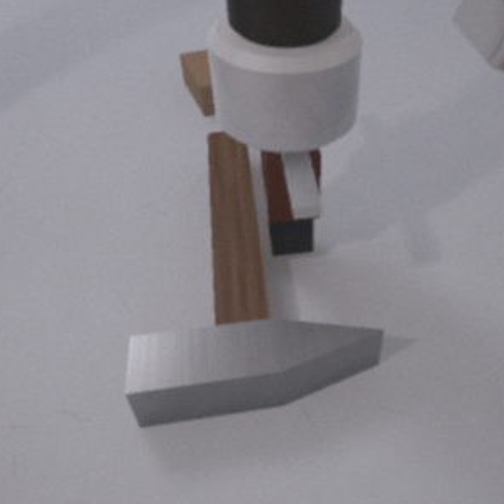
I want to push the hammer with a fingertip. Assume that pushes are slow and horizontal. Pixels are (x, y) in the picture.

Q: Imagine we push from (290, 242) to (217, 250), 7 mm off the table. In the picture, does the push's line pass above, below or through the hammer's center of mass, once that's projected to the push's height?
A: Above it

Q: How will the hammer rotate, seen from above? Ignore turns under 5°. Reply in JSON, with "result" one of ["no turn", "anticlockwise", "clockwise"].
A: {"result": "anticlockwise"}
